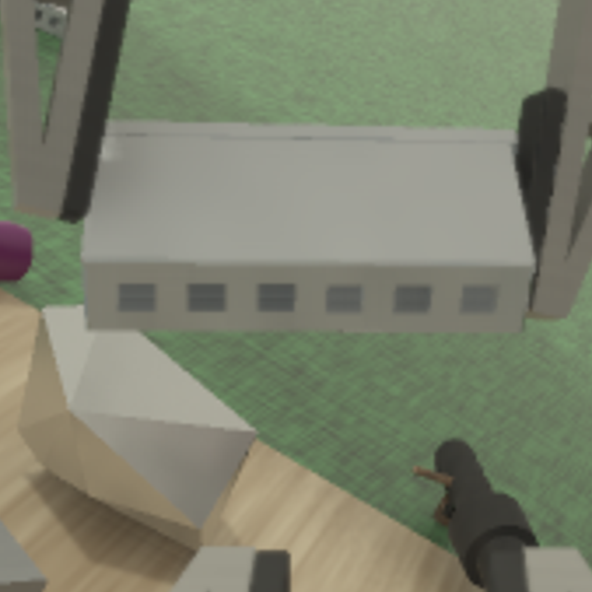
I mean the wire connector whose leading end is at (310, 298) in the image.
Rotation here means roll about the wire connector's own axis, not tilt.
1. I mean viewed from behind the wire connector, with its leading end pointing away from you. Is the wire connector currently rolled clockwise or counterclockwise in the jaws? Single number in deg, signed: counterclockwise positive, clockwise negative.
-15
